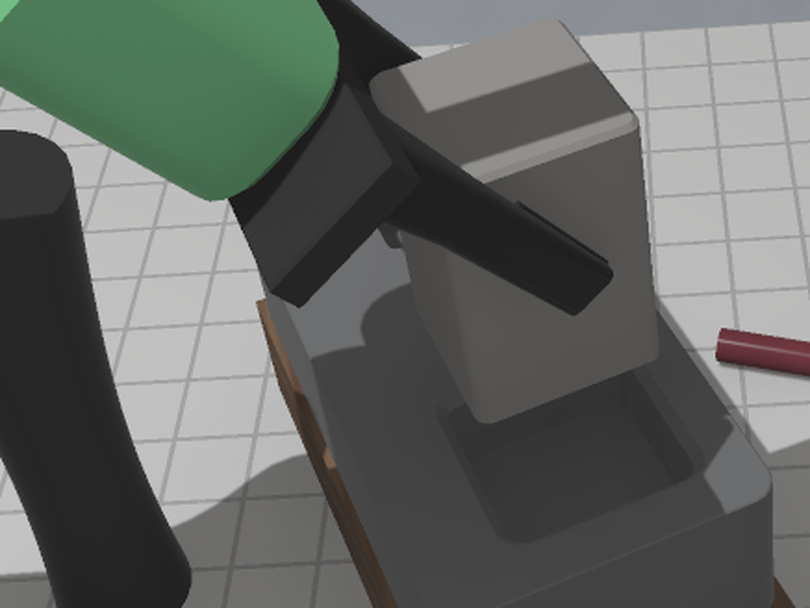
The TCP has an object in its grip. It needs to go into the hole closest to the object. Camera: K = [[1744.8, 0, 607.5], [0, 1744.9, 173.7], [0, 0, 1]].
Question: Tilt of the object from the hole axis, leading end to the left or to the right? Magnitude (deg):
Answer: 1 degree right
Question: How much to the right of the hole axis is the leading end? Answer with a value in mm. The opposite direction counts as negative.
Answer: -3
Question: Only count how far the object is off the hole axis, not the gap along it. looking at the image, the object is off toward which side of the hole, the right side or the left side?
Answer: the left side
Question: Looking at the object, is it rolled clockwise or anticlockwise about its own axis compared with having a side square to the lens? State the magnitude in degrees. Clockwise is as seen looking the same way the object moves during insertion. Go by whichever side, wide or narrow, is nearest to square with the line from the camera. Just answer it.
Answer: 17 degrees anticlockwise
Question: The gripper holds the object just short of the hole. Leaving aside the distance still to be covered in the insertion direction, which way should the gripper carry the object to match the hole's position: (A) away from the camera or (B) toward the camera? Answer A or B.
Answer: B
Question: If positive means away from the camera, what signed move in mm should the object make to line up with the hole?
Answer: -11 mm
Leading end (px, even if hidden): (535, 332)
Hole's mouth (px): (567, 434)
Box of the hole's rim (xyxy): [441, 339, 699, 541]
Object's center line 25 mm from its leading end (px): (520, 228)
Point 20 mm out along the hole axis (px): (557, 356)
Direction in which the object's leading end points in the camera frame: [0.08, 0.76, 0.64]
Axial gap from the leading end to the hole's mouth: 16 mm
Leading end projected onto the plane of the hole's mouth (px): (544, 394)
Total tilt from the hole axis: 1 degree
